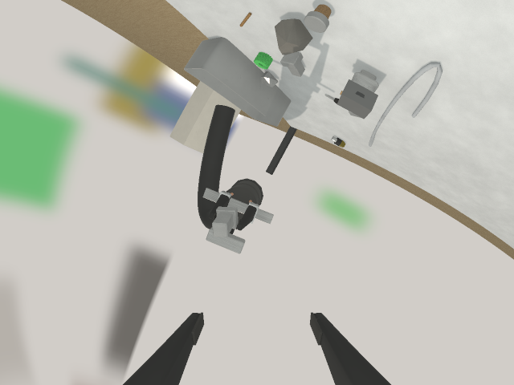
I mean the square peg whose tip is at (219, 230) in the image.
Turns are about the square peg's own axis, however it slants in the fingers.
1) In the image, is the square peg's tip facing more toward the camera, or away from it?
Toward

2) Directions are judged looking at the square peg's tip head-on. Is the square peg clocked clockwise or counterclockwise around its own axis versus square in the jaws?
Counterclockwise

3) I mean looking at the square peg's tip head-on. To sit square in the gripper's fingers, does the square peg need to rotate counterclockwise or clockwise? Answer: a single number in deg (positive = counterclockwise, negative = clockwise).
-22
